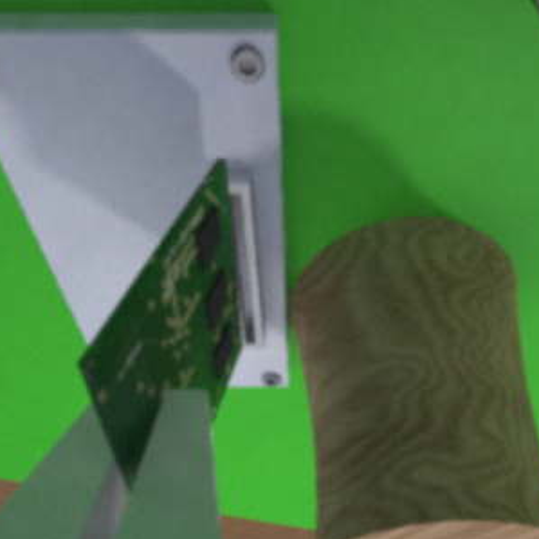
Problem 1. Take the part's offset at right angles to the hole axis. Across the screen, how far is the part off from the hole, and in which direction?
2.9 mm to the left

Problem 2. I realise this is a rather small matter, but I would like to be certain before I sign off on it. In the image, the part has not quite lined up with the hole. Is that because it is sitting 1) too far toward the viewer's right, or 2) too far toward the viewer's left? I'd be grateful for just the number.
2

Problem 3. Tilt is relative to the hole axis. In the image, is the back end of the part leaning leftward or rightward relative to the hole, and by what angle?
Leftward, 12°

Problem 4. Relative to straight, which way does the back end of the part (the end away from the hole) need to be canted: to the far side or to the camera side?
Far side

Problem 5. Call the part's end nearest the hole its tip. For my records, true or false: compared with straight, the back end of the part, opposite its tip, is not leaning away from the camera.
True

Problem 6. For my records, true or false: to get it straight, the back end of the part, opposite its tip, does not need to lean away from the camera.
False

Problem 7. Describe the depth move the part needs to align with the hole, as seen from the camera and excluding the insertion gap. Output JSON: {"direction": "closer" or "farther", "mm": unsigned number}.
{"direction": "farther", "mm": 14.0}
